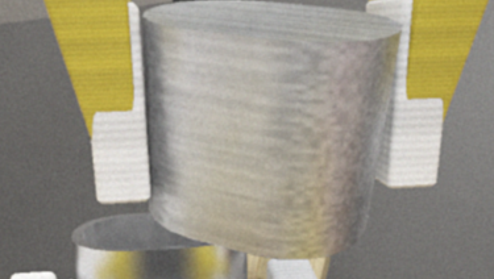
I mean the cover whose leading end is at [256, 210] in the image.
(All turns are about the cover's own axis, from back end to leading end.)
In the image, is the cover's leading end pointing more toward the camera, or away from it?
away
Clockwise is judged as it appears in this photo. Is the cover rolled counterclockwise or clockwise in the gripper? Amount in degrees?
clockwise, 32°
